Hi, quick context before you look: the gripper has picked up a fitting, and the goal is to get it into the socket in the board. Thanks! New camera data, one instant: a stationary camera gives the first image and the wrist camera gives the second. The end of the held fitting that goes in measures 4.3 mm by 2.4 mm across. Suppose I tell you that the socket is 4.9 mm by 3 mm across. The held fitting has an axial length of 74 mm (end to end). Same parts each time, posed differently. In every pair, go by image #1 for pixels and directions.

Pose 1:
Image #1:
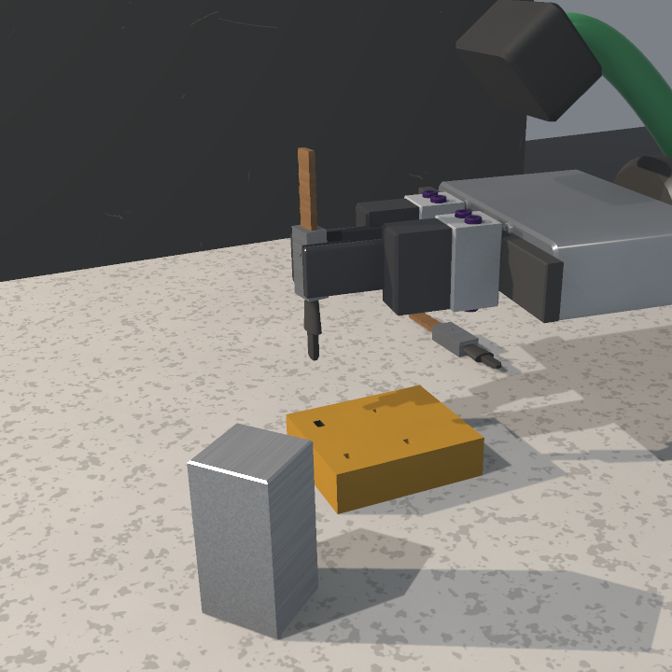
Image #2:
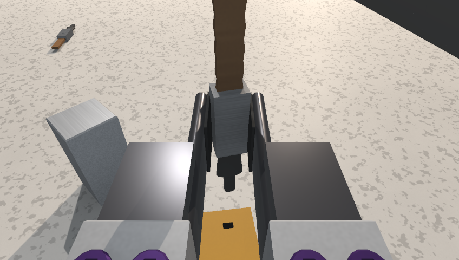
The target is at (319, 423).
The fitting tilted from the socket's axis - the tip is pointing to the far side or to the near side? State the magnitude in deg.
0°

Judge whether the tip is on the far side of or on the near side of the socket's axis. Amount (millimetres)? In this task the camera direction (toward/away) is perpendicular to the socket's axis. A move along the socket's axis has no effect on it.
far side, 0.3 mm

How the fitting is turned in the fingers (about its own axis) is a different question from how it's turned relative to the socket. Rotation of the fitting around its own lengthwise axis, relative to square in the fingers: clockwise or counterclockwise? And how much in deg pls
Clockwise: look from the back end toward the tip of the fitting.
counterclockwise, 14°
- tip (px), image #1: (313, 359)
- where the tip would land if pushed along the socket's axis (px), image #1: (316, 423)
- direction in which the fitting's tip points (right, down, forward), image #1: [0.02, 0.92, 0.39]
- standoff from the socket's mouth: 25.6 mm

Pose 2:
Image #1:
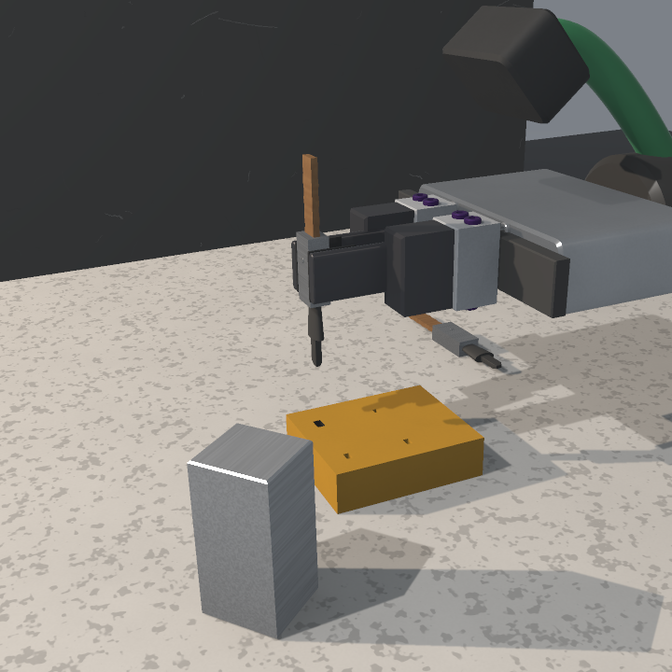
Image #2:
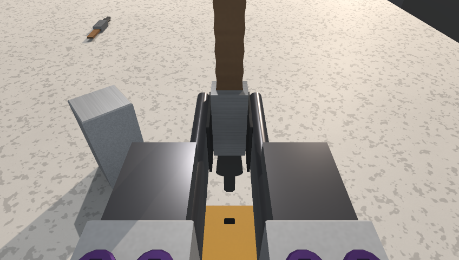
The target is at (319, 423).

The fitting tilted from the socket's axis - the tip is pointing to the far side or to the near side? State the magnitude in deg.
0°

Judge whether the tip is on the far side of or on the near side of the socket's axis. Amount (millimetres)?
0.0 mm

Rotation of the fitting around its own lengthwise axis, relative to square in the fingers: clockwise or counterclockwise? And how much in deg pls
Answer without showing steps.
0°
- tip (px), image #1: (316, 365)
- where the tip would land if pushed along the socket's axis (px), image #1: (319, 423)
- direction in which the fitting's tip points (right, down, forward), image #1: [0.02, 0.92, 0.39]
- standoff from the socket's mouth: 23.4 mm

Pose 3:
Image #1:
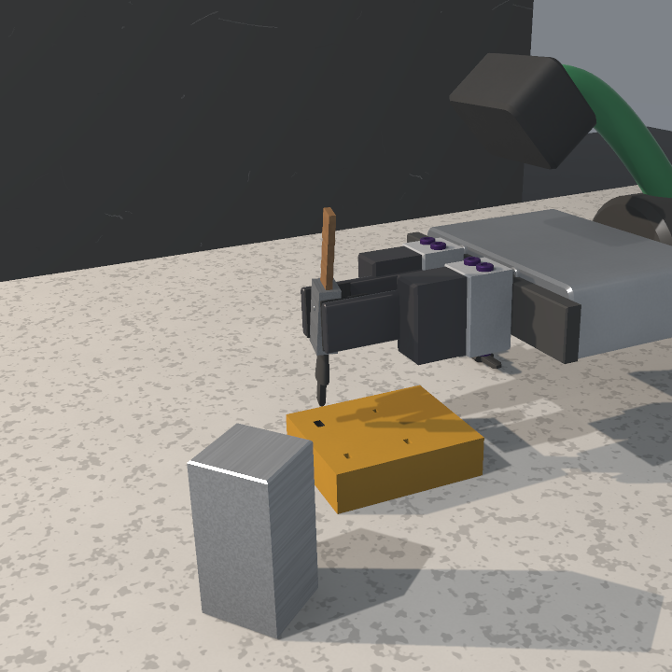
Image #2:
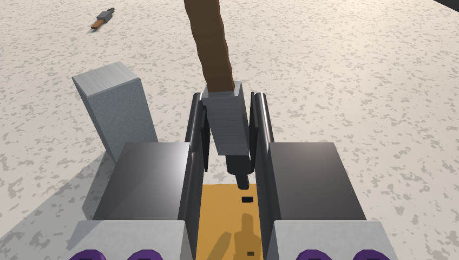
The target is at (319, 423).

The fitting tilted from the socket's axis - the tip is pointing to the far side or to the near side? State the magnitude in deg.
far side, 7°

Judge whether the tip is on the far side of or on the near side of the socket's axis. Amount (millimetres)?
near side, 1.1 mm

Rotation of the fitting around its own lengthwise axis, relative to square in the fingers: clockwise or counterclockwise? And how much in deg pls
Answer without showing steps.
clockwise, 9°
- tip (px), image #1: (320, 404)
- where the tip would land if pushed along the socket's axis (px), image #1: (321, 425)
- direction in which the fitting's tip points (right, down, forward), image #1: [-0.05, 0.87, 0.50]
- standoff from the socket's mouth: 8.5 mm

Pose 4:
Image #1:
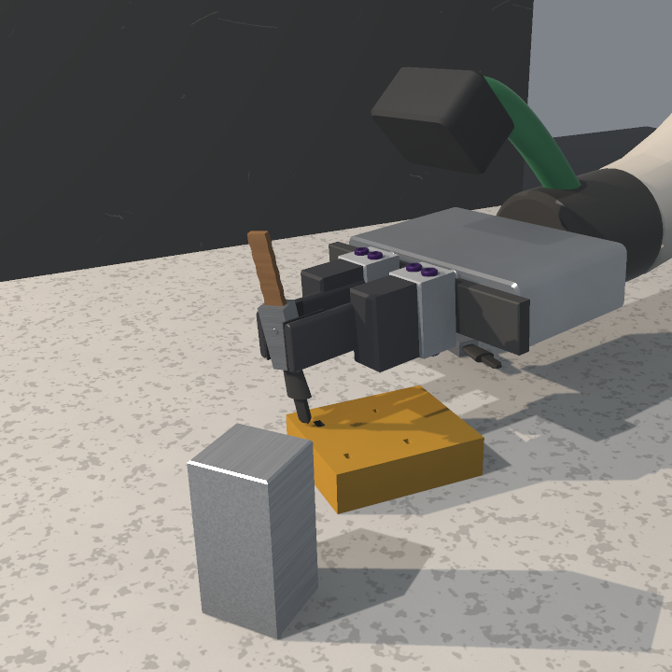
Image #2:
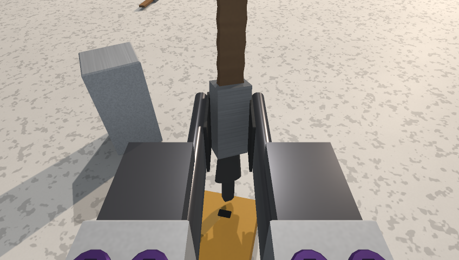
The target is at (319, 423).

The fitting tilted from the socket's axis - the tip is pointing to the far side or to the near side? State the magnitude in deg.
far side, 4°

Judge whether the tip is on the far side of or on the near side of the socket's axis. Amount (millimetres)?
near side, 1.8 mm

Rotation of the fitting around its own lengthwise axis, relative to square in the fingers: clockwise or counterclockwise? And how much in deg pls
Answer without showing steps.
counterclockwise, 22°
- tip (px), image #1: (306, 422)
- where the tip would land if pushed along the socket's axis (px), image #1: (306, 426)
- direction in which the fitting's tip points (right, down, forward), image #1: [0.20, 0.88, 0.44]
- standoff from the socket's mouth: 1.8 mm

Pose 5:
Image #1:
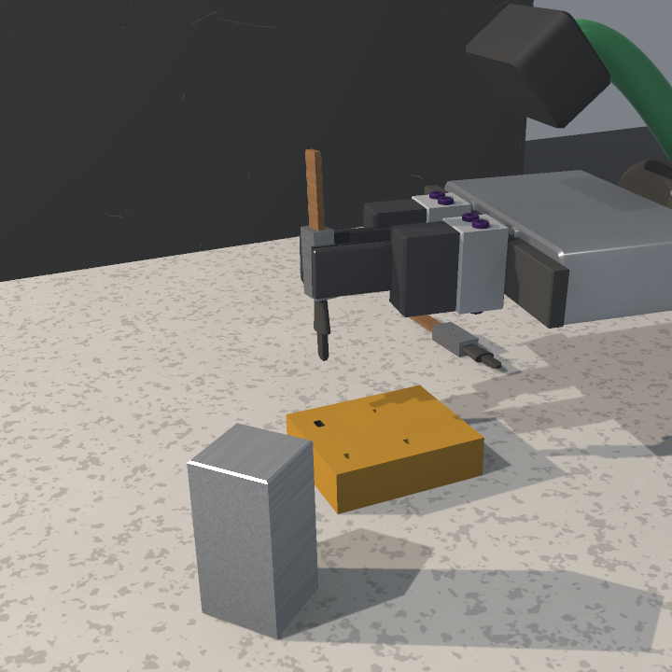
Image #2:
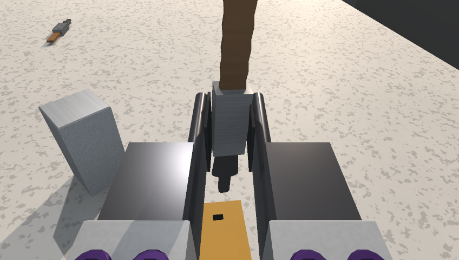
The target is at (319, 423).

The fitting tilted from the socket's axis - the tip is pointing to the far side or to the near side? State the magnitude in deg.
near side, 2°

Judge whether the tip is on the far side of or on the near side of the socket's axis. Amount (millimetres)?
far side, 2.9 mm

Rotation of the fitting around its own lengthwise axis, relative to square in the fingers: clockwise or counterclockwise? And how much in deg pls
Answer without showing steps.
counterclockwise, 10°
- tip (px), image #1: (323, 359)
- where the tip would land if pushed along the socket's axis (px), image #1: (325, 419)
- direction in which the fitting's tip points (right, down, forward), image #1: [0.04, 0.93, 0.35]
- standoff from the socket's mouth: 24.2 mm

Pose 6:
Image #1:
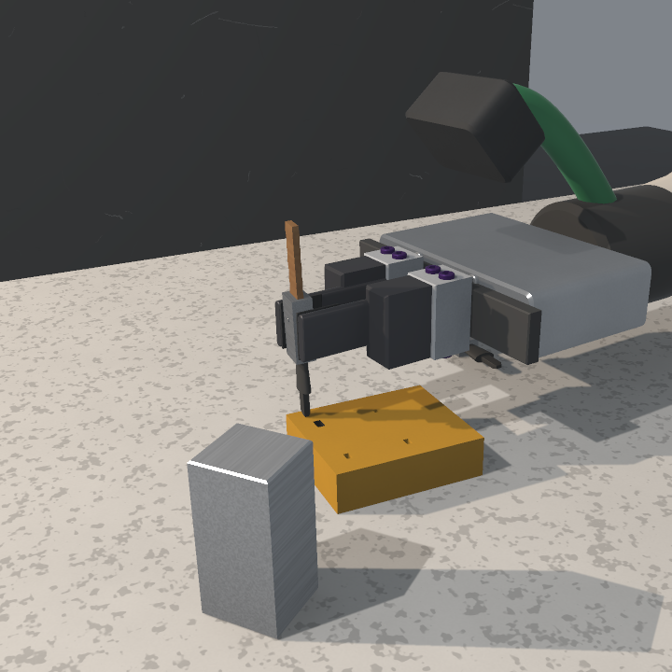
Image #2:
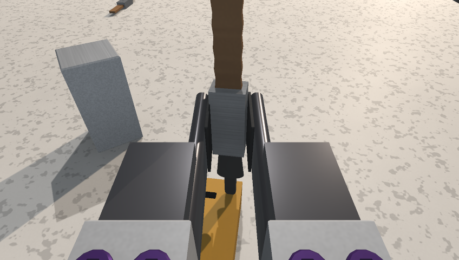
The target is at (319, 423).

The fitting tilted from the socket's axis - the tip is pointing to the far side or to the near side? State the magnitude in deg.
far side, 2°

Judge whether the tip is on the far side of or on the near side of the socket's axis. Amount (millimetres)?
far side, 6.7 mm

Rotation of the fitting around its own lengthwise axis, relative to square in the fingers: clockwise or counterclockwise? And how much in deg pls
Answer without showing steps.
clockwise, 9°
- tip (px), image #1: (305, 415)
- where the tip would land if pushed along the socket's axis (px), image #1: (305, 415)
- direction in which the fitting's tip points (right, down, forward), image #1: [0.05, 0.91, 0.42]
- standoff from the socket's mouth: 0.2 mm
